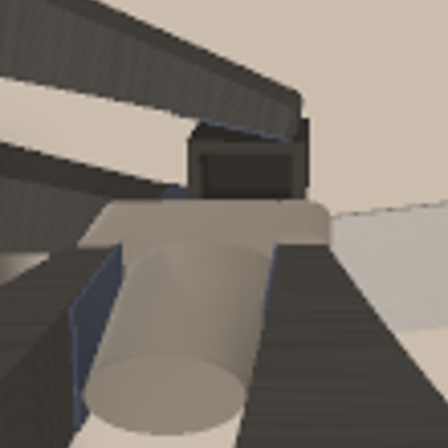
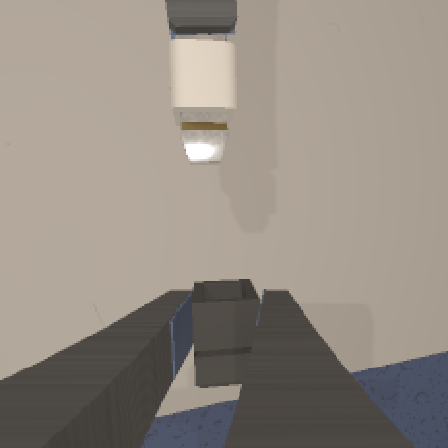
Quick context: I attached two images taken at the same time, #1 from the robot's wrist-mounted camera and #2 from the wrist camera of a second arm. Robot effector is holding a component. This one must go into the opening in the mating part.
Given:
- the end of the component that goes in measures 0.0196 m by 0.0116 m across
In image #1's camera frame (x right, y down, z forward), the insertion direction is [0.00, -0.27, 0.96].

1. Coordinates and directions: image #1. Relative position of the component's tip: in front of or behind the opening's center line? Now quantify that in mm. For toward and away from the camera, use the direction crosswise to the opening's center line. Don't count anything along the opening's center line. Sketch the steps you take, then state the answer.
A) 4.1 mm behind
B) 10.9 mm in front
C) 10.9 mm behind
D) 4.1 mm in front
Image #1: tip at x=225, y=220, opening at x=246, y=180
Image #2: tip at x=204, y=162, opening at x=224, y=289
Let g be the gap along the axis, d the offset away from image #1's camera, and s the offset to the right in image #1
s ≈ -1.5 mm
In image #1 it looks 7.8 mm out along the axis: 0.32 g + 0.95 d + 0.01 s = 7.8
In image #2 it looks 35.4 mm out along the axis: 0.97 g - 0.06 d + 0.22 s = 35.4
Solving: g = 36.6 mm, d = -4.1 mm
So: D
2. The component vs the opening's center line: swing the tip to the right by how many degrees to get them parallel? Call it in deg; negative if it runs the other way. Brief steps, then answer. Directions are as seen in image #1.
Tip at x=225, y=220
50 mm back along its center line: x=179, y=354
If it were straight, that would be at x=179, y=354
The difference has a component of 0.0 px to the right
At about 7.81 px/mm, that's 0.0 / 7.81 = 0.0 mm
Its tail end leans asin(0.0 / 50) = 0° that way
So: 0
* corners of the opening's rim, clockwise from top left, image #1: x=200, y=154, x=292, y=155, x=291, y=207, x=201, y=206
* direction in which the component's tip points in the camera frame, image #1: [0.00, -0.27, 0.96]
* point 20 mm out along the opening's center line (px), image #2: x=221, y=220
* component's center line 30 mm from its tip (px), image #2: x=200, y=50
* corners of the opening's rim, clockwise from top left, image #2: x=203, y=283, x=241, y=281, x=247, y=296, x=203, y=299
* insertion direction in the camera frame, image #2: [0.01, 0.99, 0.11]
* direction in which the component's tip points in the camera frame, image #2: [0.01, 0.99, 0.11]
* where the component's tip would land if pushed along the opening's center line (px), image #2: x=209, y=290
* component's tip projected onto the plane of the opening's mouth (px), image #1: x=245, y=162
